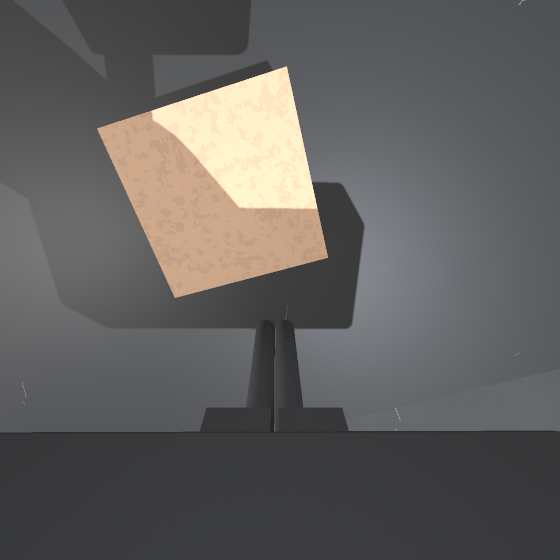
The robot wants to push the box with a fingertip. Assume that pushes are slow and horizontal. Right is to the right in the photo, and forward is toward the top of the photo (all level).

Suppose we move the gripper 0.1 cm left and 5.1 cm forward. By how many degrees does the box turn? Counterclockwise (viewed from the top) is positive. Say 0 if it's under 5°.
12

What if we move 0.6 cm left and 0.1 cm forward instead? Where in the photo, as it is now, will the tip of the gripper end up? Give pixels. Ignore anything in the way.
[264, 326]

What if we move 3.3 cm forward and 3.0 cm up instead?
[274, 295]
